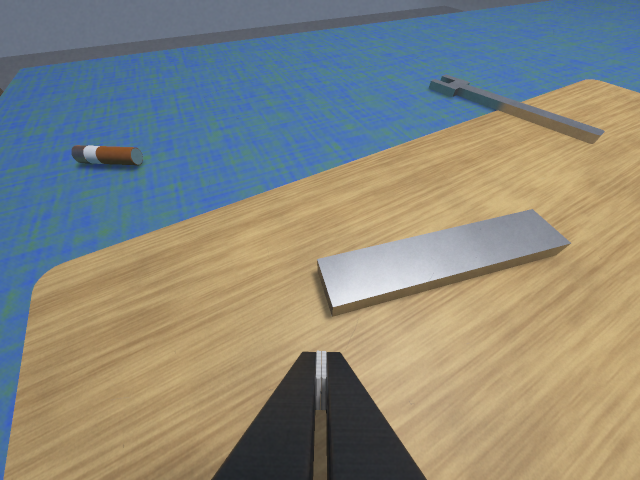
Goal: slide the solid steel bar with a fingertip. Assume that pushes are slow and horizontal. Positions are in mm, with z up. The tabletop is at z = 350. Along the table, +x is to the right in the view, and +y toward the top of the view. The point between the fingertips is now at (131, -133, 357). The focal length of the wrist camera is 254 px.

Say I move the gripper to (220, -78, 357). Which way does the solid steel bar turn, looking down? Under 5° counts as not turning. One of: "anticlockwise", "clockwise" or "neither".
neither

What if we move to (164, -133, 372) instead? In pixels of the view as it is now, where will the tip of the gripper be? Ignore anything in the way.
(404, 356)

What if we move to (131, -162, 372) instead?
(321, 450)
